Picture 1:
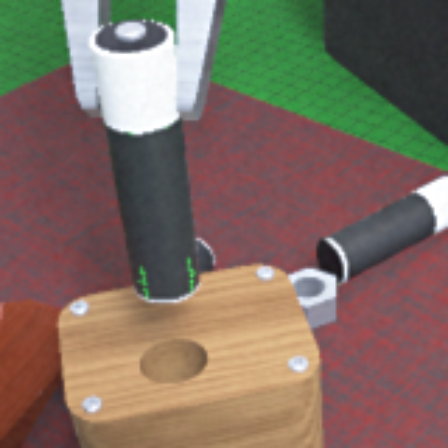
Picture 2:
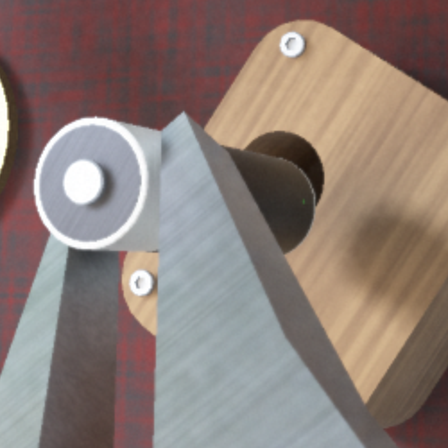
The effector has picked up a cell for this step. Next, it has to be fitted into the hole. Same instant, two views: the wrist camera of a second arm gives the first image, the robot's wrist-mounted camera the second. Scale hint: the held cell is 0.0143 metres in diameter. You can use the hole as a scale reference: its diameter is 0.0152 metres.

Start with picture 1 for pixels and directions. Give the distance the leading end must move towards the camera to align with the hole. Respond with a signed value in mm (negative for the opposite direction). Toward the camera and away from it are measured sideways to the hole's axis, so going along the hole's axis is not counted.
7.0
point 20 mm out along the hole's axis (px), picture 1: (158, 284)
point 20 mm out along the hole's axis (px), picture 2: (226, 166)
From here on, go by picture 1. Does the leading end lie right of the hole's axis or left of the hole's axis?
right
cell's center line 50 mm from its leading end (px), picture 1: (131, 36)
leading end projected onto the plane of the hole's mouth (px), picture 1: (177, 340)
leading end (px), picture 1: (167, 283)
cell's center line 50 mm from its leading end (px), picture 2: (88, 182)
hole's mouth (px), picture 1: (173, 361)
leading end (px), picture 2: (269, 207)
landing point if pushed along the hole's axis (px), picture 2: (306, 214)
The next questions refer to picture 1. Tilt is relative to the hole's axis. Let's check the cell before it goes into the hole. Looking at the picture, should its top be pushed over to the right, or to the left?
Left
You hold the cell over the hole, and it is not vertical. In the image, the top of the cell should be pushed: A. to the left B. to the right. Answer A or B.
A
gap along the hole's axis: 15.0 mm
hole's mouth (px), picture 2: (278, 179)
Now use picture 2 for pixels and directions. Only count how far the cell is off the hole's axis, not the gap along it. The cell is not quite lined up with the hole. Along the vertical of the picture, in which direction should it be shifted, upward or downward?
Upward
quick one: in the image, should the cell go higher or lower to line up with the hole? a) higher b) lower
a
